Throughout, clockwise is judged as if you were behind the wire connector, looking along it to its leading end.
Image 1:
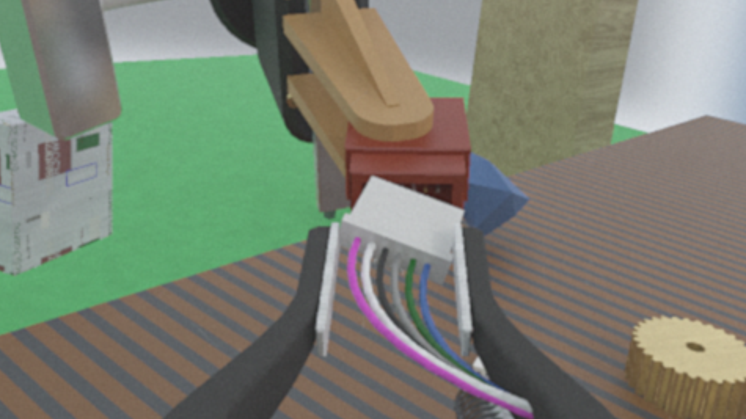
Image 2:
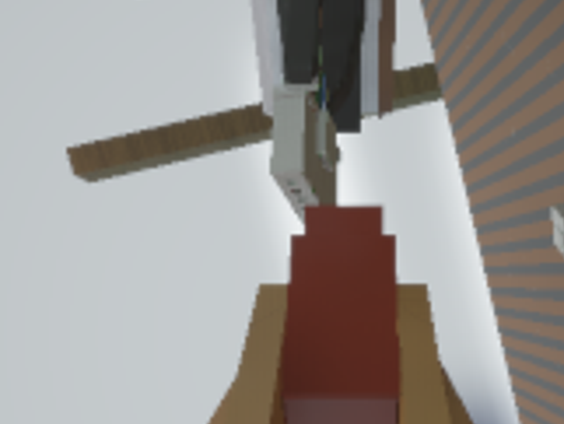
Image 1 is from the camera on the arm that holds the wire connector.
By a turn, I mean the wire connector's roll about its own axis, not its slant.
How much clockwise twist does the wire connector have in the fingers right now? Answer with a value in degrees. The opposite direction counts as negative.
+14.3
